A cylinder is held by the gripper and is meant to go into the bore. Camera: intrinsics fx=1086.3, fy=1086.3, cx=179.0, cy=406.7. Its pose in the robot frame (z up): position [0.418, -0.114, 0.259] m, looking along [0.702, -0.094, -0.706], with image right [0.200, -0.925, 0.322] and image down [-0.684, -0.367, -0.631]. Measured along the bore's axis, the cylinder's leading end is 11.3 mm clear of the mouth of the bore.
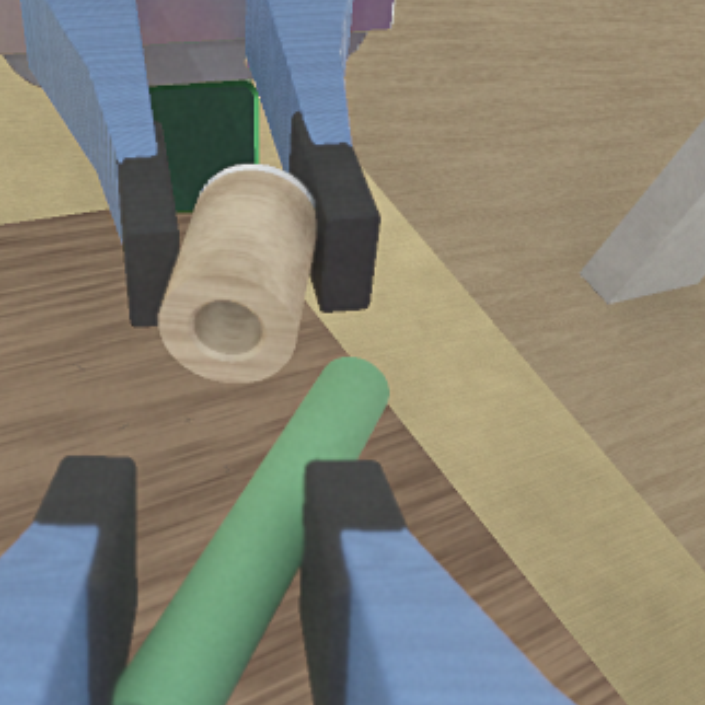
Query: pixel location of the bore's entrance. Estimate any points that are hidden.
(226, 331)
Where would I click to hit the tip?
(354, 388)
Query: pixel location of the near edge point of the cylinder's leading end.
(363, 359)
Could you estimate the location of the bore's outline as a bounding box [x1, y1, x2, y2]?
[192, 304, 261, 358]
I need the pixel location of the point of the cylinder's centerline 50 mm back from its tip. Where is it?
(228, 599)
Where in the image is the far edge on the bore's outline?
(223, 357)
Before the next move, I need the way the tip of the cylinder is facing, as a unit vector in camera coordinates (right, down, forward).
[0.41, -0.49, 0.77]
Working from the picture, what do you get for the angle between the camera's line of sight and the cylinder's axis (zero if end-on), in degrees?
33°
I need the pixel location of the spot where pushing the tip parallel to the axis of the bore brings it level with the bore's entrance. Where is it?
(360, 339)
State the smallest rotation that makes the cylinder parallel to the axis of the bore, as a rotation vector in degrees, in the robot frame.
[0, -6, 16]
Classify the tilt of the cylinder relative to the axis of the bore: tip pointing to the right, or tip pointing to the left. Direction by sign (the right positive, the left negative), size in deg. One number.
14
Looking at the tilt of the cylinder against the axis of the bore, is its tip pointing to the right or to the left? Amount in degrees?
right, 14°
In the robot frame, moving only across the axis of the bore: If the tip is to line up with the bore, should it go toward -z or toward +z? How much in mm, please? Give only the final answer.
-z, 8.7 mm
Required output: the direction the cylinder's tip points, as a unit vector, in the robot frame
[0.96, -0.27, -0.10]
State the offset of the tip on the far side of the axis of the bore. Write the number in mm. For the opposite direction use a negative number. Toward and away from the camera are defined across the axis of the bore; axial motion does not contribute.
-3.5
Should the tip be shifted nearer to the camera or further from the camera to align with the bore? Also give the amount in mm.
further, 3.5 mm
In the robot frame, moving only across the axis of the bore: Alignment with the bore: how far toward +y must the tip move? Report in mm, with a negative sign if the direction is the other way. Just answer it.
19.2
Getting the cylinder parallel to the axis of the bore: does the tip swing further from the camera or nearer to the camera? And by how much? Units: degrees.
nearer, 10°
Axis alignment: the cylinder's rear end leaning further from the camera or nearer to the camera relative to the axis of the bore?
nearer
